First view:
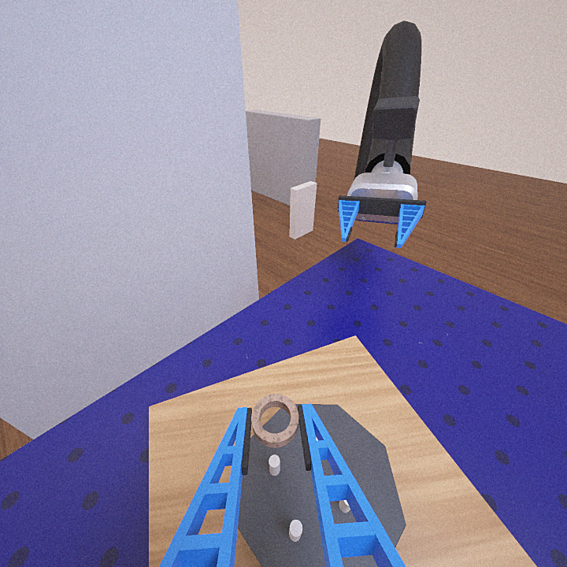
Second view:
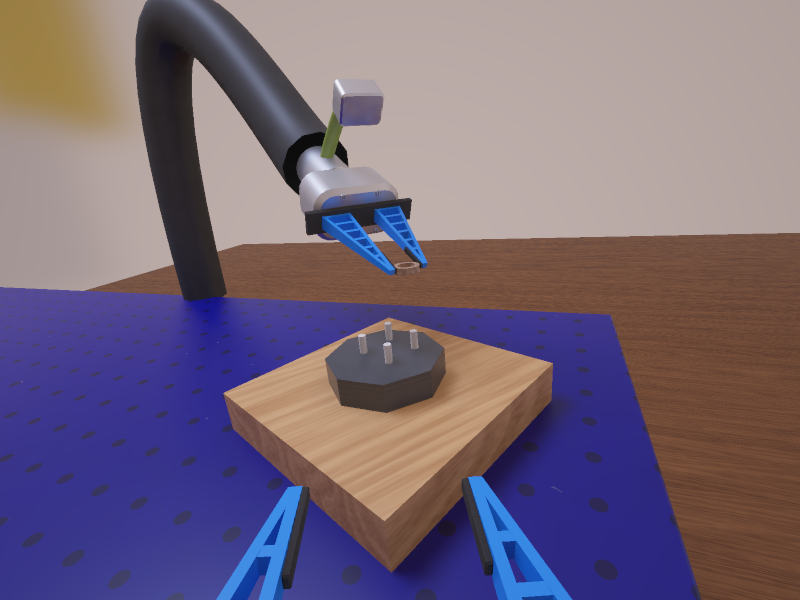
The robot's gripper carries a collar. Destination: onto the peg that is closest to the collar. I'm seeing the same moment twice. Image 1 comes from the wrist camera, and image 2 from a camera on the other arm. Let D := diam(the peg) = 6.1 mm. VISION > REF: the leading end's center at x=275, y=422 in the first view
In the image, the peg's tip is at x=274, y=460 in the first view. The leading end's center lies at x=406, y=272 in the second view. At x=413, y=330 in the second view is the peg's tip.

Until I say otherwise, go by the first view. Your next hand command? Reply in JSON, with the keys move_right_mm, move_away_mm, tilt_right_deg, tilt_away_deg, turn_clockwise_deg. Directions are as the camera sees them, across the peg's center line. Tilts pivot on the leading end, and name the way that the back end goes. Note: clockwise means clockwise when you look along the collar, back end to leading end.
{"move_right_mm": -1.2, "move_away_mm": 0.1, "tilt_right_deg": 0, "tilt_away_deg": 0, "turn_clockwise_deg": 0}

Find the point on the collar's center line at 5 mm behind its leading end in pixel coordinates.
x=275, y=417

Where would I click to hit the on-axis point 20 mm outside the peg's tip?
x=273, y=447

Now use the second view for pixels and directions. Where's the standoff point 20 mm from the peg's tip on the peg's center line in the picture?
x=411, y=307

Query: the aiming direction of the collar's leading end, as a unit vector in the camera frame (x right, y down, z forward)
[0.09, 0.94, 0.32]

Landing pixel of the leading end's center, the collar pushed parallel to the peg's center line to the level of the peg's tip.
x=411, y=331

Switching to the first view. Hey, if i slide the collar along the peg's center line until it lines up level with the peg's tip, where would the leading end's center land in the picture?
x=276, y=460
